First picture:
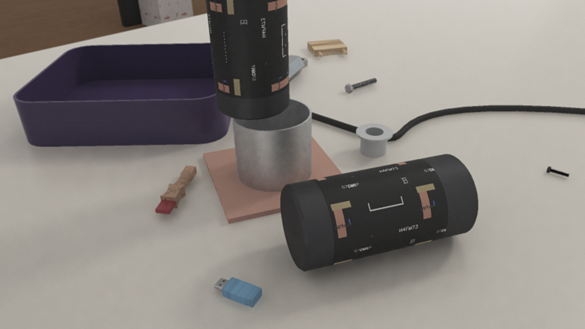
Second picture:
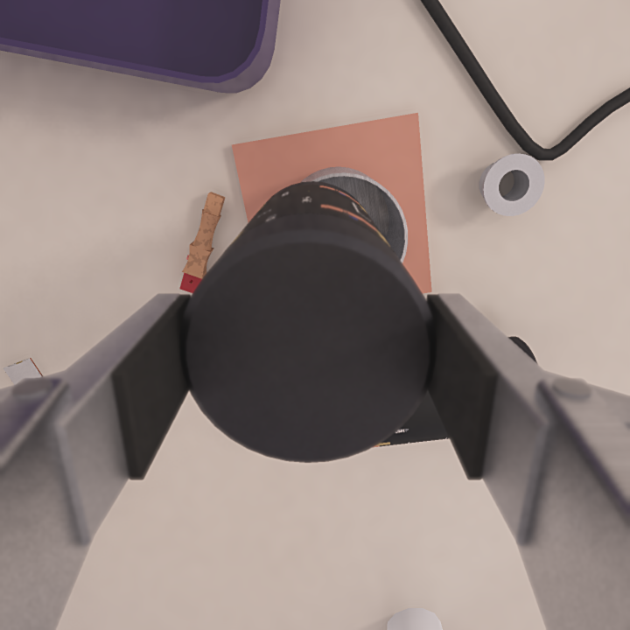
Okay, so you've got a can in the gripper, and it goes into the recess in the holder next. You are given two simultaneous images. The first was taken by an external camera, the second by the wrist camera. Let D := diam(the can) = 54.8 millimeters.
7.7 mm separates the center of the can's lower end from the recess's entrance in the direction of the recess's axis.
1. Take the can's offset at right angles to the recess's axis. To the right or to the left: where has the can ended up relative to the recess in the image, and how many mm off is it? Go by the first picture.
To the left, 13.5 mm
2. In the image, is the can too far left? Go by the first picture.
Yes
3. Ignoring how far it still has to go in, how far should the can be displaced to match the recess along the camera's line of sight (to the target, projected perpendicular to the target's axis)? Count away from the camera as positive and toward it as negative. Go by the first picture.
+0.9 mm
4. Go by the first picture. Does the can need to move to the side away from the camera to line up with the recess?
Yes
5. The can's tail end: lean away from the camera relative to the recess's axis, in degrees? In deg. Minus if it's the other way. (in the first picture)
-0.1
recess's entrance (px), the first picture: [271, 112]
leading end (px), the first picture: [253, 105]
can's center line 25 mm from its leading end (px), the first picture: [251, 73]
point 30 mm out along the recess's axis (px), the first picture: [270, 76]
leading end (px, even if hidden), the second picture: [312, 244]
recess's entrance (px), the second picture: [342, 241]
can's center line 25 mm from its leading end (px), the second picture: [312, 257]
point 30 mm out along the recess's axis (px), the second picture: [345, 256]
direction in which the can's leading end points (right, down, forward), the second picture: [0.00, -0.35, 0.94]
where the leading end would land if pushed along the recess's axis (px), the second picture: [312, 240]
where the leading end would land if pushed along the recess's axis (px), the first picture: [254, 114]
